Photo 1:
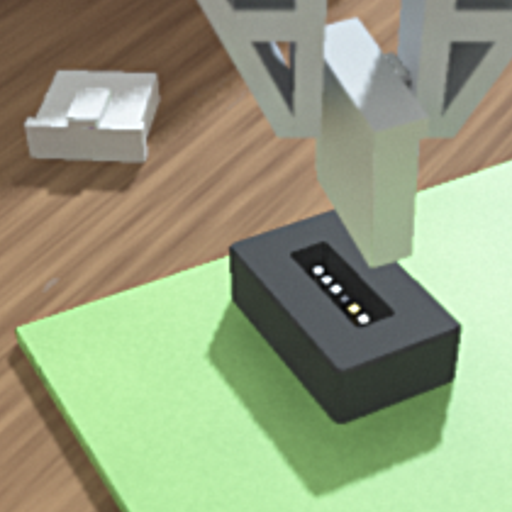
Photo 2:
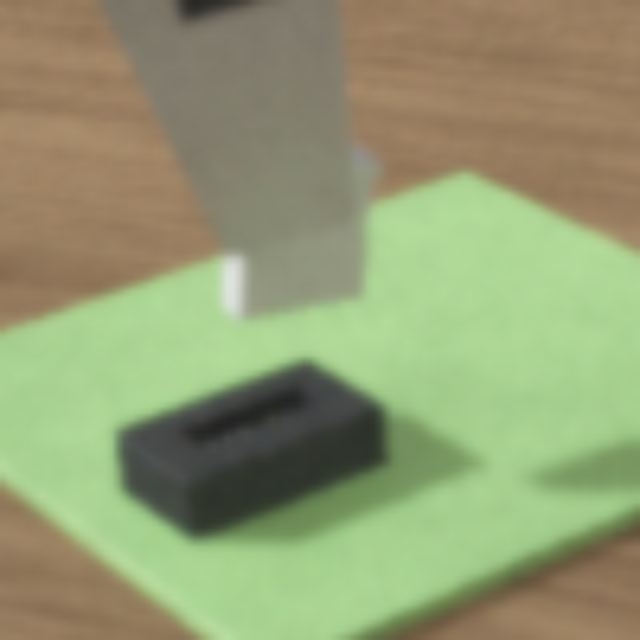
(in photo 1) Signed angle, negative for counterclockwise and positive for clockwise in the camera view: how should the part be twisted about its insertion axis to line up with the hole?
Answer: -9°
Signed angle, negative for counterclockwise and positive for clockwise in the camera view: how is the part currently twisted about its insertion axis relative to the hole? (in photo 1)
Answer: 9°
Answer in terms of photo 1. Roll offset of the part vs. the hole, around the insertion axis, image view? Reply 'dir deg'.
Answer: cw 9
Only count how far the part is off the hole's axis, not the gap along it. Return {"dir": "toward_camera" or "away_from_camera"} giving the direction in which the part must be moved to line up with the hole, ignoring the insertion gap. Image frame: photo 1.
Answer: {"dir": "away_from_camera"}
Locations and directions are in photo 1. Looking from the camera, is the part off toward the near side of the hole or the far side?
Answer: Near side
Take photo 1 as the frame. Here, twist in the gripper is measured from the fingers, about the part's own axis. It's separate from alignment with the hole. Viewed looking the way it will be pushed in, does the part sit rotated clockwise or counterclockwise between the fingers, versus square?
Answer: counterclockwise
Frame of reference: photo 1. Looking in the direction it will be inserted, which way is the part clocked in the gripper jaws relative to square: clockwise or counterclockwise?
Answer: Counterclockwise
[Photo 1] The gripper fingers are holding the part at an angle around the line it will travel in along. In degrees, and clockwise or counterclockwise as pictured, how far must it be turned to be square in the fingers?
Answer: 19 degrees, clockwise
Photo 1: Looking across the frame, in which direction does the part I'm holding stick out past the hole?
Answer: To the right.
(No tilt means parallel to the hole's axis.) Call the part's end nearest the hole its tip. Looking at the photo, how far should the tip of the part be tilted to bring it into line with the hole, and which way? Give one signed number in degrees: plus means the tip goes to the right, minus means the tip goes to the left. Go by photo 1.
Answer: -2°
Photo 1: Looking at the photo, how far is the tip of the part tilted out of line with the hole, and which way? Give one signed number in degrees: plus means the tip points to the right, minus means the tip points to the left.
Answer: 2°
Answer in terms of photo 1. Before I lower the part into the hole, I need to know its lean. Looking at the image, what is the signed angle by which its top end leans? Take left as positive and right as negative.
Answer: 2°
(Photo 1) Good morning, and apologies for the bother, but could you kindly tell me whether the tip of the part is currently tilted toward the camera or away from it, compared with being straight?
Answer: Away
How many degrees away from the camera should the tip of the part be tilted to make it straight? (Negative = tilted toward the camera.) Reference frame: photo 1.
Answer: -6°
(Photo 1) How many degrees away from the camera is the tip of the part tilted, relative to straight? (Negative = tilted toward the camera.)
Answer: 6°
